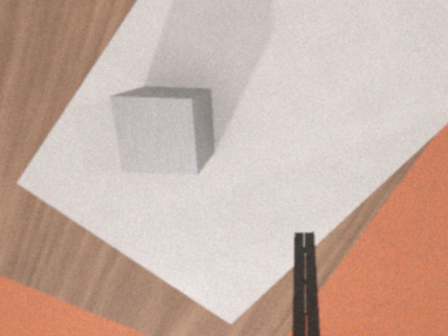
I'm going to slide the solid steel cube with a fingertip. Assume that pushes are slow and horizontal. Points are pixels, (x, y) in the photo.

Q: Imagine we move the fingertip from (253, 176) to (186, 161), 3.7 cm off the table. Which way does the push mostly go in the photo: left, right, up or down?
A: left

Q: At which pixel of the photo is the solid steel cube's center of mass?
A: (169, 128)

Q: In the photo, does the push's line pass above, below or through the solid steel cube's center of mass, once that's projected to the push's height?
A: Below it

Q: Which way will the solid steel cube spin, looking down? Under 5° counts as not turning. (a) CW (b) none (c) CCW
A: a
